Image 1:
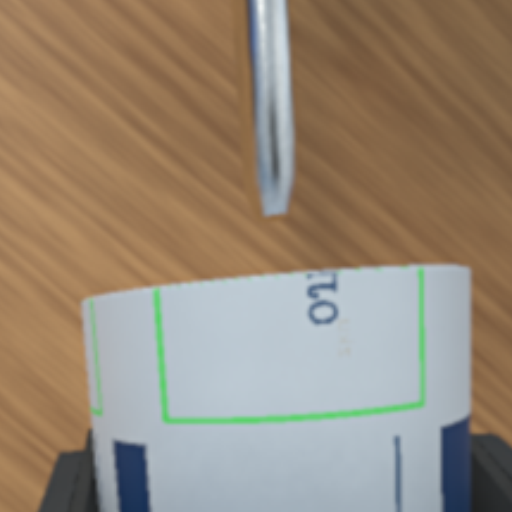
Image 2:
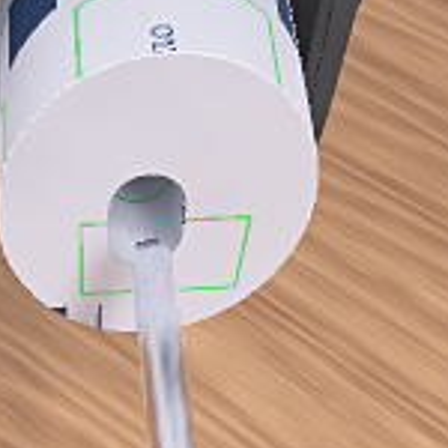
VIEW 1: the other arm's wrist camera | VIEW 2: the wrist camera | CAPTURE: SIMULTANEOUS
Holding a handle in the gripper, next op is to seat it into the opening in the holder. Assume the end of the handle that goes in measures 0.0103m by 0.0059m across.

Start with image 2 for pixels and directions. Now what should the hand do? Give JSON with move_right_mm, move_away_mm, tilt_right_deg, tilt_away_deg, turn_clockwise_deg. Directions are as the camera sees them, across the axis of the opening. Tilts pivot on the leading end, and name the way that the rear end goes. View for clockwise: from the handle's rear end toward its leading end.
{"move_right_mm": -0.3, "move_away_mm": 2.0, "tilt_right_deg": -1, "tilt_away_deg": 0, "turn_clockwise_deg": 2}
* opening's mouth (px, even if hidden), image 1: [272, 288]
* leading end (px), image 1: [272, 218]
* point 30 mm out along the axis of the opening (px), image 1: [261, 51]
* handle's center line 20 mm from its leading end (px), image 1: [262, 54]
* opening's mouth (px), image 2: [146, 222]
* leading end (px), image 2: [150, 255]
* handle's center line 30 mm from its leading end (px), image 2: [168, 423]
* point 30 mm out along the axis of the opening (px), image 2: [158, 380]
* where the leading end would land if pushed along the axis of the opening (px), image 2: [147, 211]
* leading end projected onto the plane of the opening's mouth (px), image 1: [275, 287]
